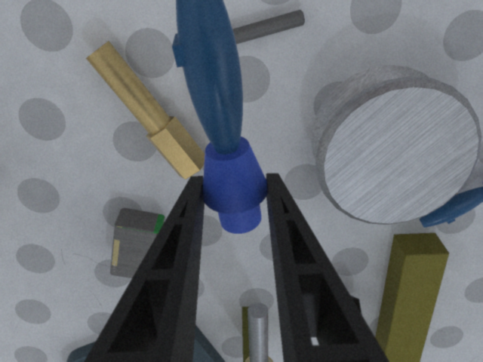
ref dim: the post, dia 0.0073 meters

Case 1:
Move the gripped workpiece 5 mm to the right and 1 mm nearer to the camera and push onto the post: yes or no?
No. Tilt the gripped workpiece's tail end 6° to the right and 9° further from the camera, pivoting on its leading end. Then make that move, and slide it straight on.
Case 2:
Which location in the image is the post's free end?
[257, 310]
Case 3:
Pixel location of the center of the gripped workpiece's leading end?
[240, 219]
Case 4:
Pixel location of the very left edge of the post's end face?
[247, 310]
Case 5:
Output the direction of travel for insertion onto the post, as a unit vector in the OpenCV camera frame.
[0.03, 0.87, 0.50]
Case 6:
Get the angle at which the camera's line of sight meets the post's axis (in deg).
43°
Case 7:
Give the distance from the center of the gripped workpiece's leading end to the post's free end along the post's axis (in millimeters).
39 mm
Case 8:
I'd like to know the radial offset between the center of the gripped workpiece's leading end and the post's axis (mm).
5 mm
